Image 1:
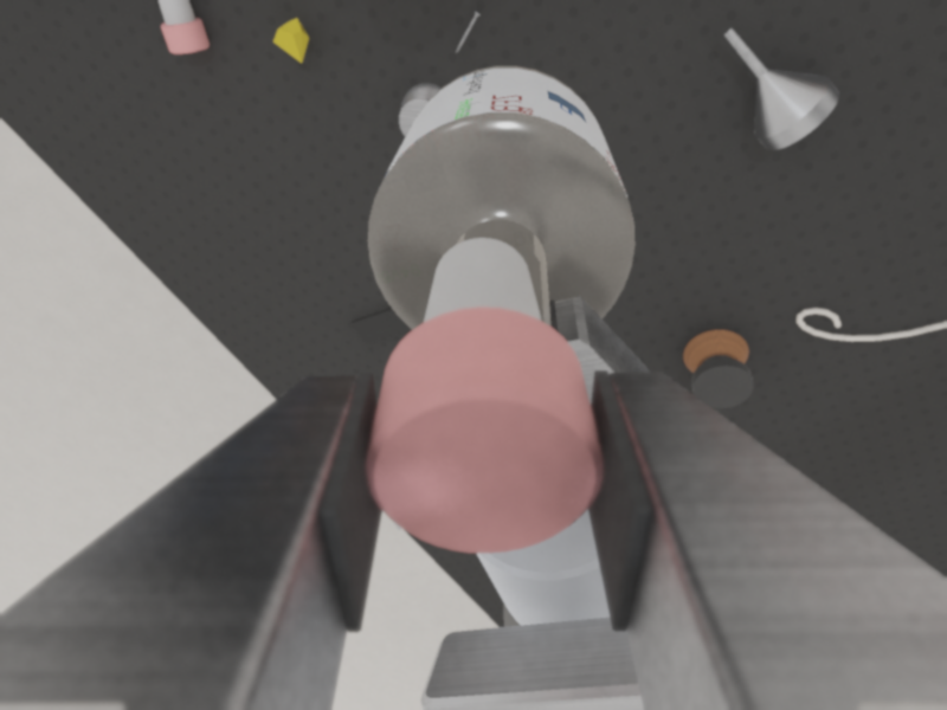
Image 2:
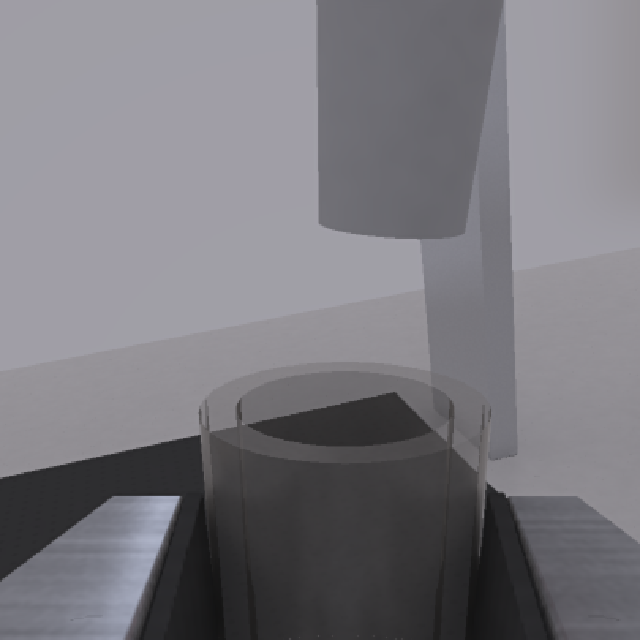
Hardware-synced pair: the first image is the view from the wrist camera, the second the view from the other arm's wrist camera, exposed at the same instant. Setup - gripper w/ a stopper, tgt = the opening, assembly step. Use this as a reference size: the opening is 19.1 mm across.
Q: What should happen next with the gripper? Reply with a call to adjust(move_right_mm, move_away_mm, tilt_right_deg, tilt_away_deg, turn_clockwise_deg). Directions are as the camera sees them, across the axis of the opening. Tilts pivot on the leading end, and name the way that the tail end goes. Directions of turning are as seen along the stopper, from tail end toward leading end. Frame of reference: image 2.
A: adjust(-4.3, -25.2, -3, 0, 0)
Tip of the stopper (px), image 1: x=482, y=282
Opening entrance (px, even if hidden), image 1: x=492, y=363
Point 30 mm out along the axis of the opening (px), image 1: x=486, y=467
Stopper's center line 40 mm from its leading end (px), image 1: x=484, y=447
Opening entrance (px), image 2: x=345, y=404
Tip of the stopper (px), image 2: x=391, y=226
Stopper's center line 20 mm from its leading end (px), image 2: x=407, y=16
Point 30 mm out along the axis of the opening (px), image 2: x=345, y=9
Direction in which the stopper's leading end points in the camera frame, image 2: [-0.06, 0.90, 0.44]
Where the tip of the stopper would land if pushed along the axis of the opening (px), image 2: x=389, y=330
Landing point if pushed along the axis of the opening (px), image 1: x=485, y=251

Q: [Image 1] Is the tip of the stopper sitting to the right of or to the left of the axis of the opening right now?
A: Left
